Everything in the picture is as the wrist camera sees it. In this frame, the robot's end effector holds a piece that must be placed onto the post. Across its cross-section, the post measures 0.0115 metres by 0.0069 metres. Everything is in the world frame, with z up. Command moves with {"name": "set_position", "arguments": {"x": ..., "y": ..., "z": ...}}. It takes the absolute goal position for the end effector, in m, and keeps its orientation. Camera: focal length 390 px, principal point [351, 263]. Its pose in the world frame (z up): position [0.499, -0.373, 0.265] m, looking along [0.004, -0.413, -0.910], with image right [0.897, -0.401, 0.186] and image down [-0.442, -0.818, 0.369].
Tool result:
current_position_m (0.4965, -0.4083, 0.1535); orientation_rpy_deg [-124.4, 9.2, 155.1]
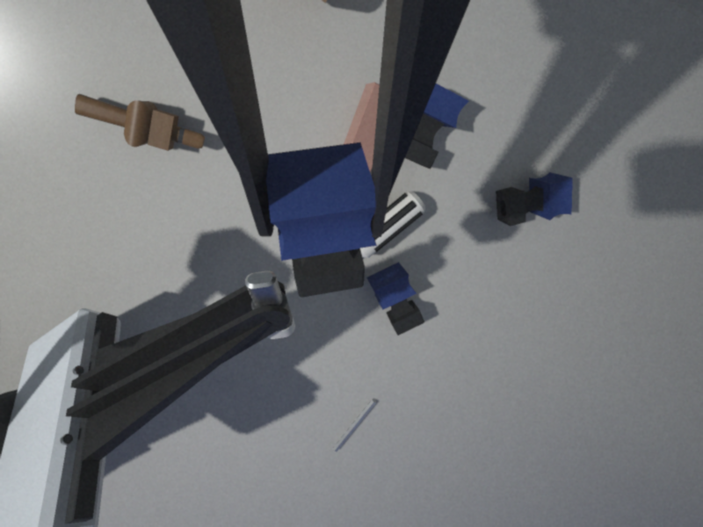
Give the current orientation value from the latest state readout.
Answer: [-124.4, 9.2, 155.1]

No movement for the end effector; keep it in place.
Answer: {"name": "set_position", "arguments": {"x": 0.4965, "y": -0.4083, "z": 0.1535}}

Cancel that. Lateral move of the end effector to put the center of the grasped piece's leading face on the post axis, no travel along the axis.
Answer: {"name": "set_position", "arguments": {"x": 0.4736, "y": -0.3991, "z": 0.1502}}
